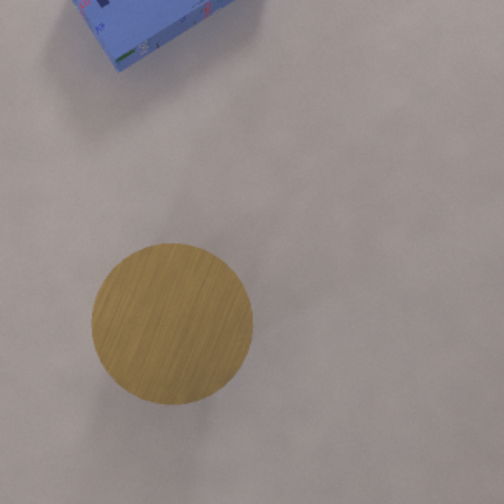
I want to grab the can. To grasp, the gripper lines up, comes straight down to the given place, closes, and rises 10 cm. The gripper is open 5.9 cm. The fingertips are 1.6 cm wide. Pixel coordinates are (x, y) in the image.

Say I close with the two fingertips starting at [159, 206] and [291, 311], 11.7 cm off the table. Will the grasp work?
No.
